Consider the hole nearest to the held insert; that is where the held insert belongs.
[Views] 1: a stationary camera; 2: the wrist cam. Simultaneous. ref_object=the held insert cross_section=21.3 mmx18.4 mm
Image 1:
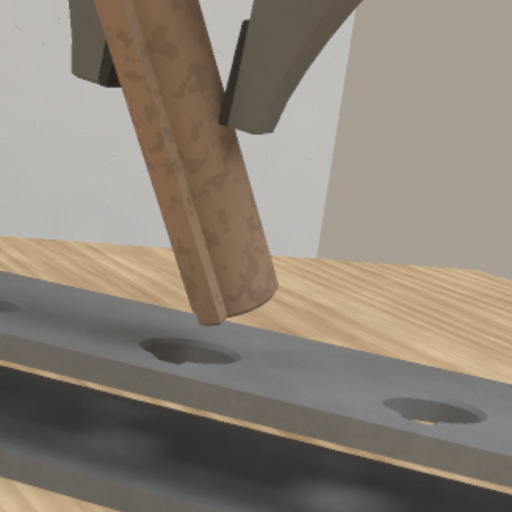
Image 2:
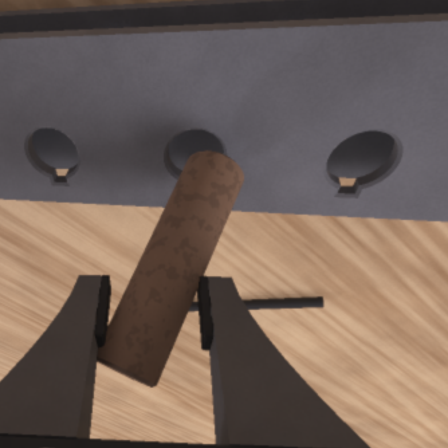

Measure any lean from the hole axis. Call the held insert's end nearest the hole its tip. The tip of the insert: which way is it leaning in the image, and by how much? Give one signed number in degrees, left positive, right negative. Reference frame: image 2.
-16°
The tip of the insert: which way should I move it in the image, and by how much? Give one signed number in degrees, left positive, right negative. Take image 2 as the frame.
16°
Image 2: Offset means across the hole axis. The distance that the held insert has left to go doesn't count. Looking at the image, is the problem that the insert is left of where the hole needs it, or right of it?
It's right of it.
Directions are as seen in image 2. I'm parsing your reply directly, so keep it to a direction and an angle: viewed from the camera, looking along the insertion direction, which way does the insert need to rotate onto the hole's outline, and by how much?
counterclockwise 2°
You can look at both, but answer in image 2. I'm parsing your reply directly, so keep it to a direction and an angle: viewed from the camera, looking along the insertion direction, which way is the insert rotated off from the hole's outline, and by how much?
clockwise 2°
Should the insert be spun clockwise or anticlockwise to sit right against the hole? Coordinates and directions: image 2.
anticlockwise
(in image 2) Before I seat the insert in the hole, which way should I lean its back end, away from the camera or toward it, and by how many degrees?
Toward the camera, by 21 degrees.
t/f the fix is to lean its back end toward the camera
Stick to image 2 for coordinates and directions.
true
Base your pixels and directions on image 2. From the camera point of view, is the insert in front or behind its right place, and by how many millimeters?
In front, 3.2 mm
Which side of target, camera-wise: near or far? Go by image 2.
Near.
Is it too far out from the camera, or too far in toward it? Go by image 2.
Too far in toward the camera, 3.2 mm.
